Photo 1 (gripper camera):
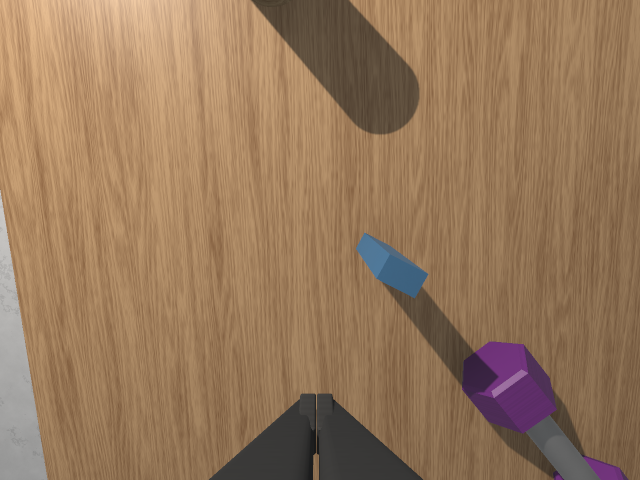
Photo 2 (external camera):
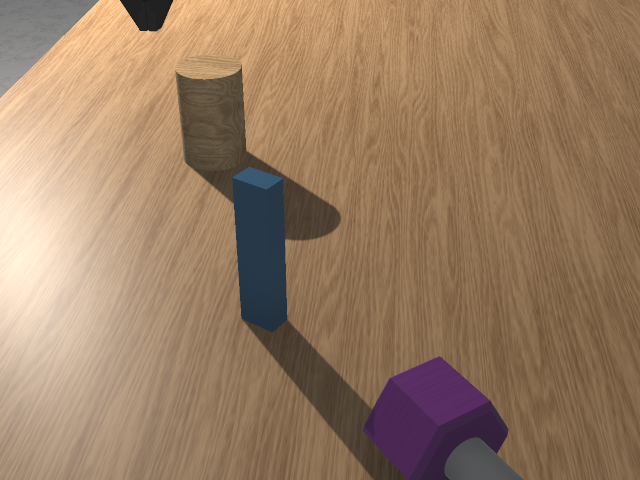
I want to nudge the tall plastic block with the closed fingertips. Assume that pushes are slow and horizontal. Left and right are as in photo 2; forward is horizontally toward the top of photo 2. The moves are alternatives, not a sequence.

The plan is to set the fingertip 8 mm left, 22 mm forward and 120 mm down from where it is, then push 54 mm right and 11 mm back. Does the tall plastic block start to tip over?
Yes

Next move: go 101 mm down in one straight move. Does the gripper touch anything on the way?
No.
